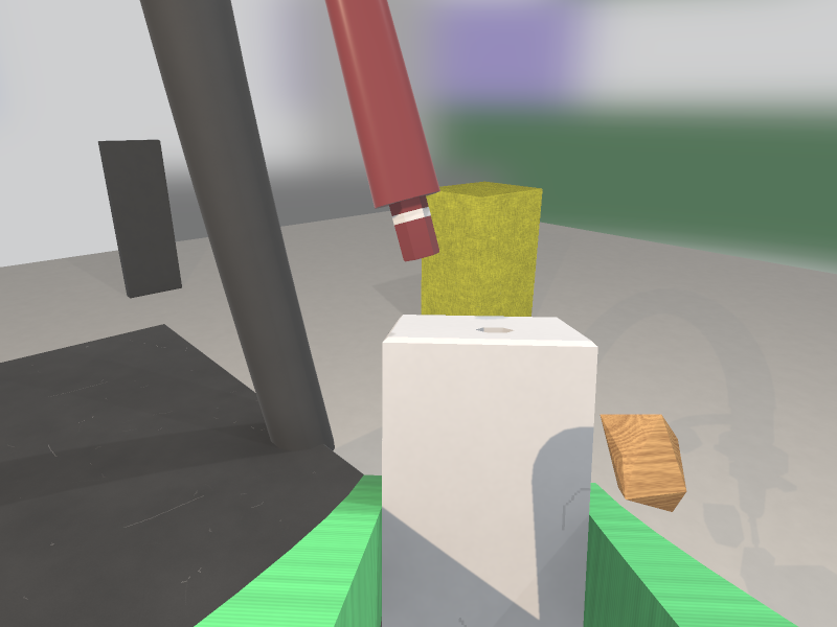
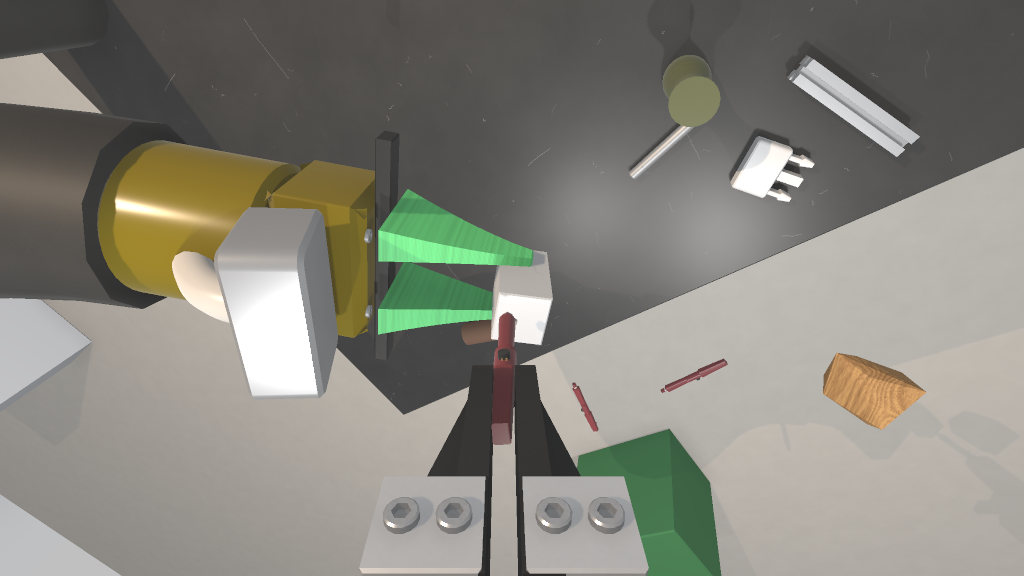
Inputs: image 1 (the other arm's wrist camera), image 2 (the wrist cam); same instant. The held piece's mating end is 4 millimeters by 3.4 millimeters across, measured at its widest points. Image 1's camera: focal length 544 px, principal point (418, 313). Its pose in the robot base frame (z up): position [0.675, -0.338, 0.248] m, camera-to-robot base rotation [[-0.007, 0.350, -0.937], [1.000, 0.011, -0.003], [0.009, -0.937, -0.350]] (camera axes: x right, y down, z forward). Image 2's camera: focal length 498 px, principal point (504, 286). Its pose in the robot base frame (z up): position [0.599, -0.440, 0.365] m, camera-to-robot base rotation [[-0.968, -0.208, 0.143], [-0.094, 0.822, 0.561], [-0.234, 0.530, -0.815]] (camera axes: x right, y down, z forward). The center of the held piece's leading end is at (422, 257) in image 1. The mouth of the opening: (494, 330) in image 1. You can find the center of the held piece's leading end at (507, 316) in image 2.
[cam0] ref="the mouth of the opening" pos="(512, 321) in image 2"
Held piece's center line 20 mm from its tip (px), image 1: (371, 61)
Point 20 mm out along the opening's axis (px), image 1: (500, 144)
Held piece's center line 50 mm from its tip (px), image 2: (503, 396)
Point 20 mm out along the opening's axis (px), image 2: (512, 359)
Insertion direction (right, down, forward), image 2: [0.01, -0.56, 0.83]
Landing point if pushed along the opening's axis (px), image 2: (507, 302)
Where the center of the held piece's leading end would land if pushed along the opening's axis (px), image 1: (421, 332)
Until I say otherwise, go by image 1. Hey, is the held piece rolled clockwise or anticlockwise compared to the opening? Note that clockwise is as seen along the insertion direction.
Anticlockwise
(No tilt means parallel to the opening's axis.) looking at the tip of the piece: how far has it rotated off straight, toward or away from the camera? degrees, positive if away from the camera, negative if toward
+4°
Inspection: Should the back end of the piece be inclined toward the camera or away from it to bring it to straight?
The back end should be inclined 4° away from the camera.
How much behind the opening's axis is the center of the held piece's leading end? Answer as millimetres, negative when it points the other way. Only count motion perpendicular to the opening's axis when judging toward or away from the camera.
-3
